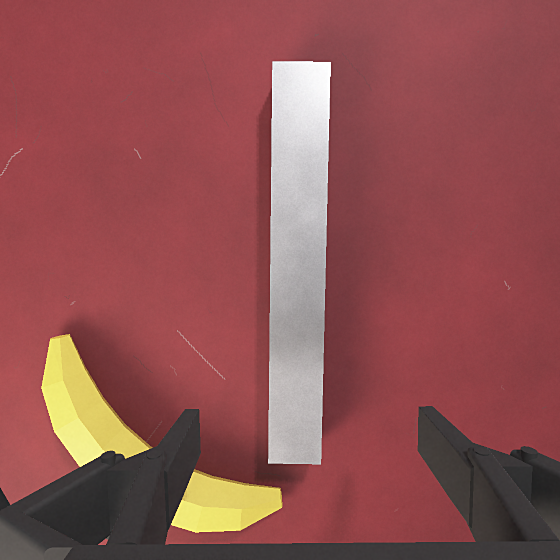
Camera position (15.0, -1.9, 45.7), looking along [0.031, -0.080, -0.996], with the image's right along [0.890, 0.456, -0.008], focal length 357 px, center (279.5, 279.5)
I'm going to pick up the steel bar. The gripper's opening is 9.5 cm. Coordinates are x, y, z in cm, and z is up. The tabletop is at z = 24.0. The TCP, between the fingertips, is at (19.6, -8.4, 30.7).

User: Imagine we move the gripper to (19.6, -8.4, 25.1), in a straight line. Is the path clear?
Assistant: Yes
